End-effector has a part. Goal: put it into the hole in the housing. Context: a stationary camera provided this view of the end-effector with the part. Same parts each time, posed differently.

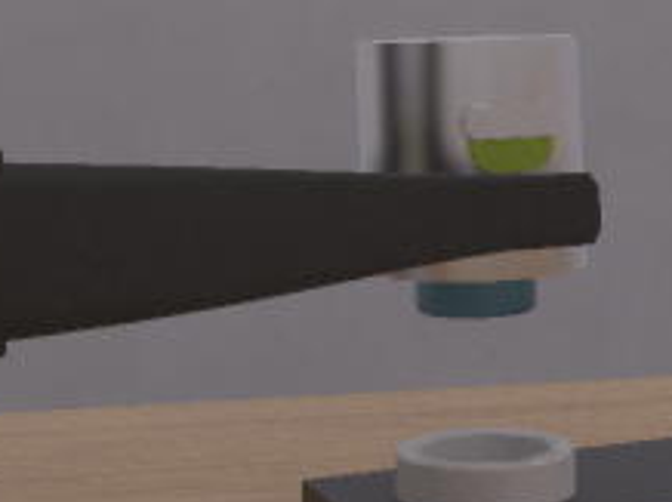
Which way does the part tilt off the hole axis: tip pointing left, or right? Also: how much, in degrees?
0 degrees
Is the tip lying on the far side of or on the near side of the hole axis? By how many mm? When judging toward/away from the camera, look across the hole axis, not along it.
0 mm

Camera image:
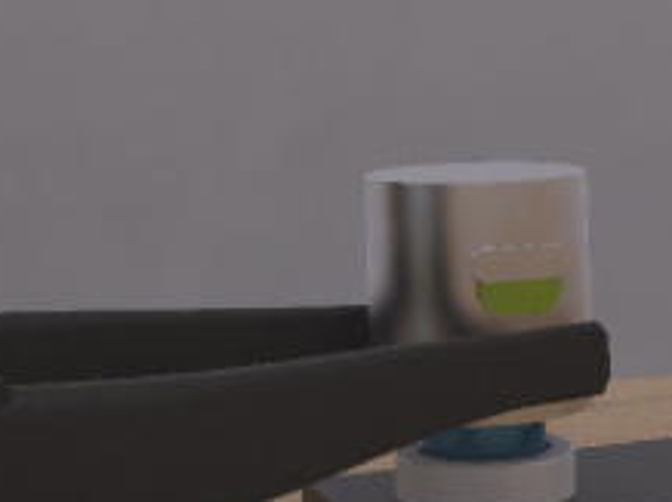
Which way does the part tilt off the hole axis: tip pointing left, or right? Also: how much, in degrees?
0 degrees
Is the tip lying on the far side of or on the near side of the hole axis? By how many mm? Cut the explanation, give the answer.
0 mm

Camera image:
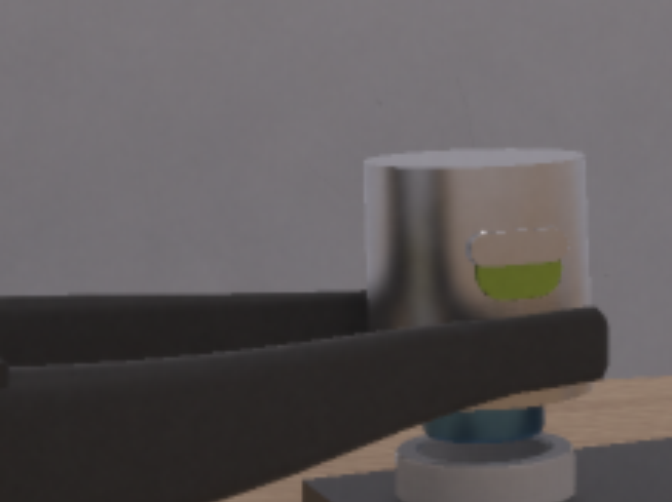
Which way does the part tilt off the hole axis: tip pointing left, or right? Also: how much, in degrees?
0 degrees
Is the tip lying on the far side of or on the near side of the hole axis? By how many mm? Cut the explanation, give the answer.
0 mm

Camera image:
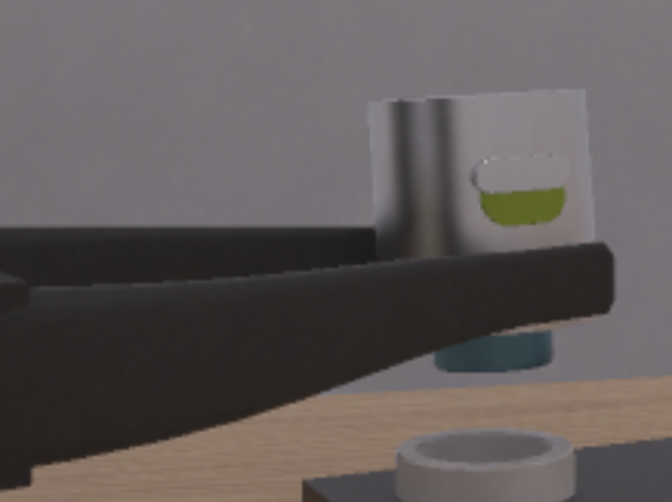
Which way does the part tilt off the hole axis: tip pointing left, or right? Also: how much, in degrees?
Right, 2 degrees
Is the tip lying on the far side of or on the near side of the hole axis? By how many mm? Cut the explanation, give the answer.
Far side, 4 mm

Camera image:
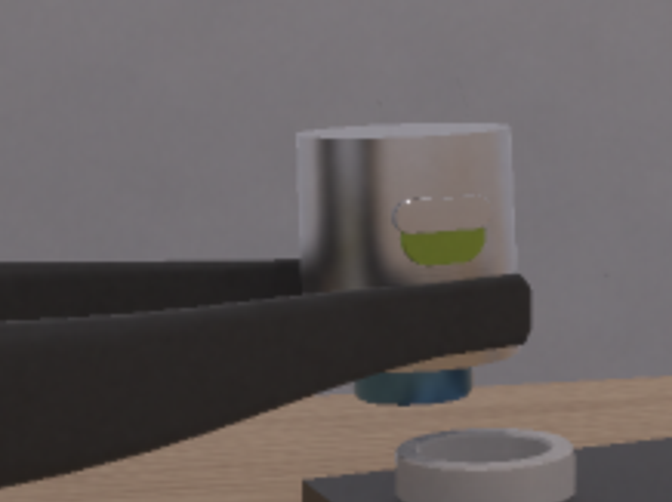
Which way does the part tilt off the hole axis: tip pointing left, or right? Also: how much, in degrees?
0 degrees
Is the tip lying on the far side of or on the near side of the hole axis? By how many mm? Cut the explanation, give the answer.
Far side, 10 mm

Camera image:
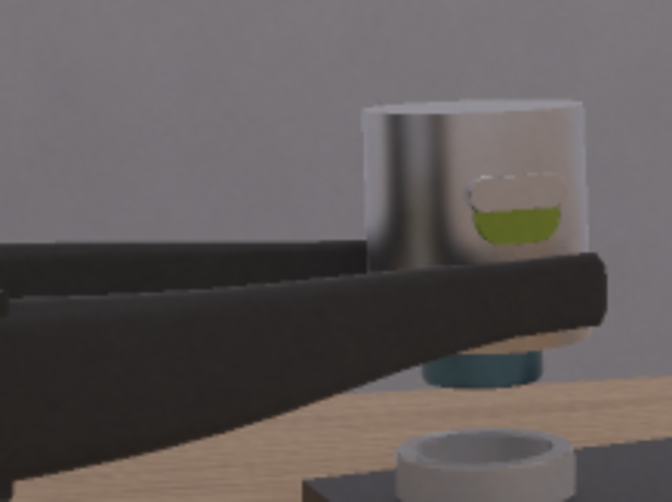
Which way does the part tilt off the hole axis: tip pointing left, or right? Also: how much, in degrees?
0 degrees
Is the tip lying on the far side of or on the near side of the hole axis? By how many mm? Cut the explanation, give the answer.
0 mm

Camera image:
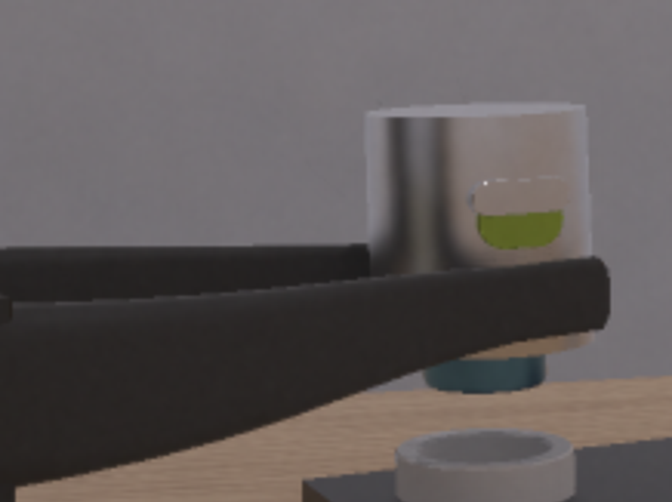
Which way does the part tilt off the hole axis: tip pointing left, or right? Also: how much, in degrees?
0 degrees
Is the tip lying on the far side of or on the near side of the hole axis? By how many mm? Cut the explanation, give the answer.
0 mm

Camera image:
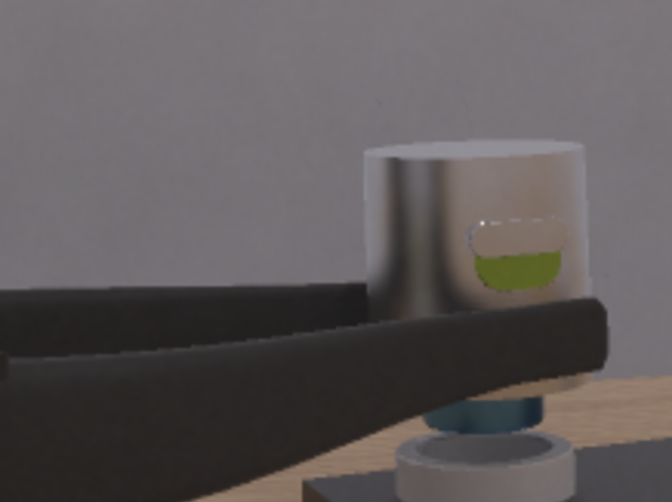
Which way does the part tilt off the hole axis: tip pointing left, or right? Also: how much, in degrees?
0 degrees
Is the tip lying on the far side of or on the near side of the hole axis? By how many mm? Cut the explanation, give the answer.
0 mm
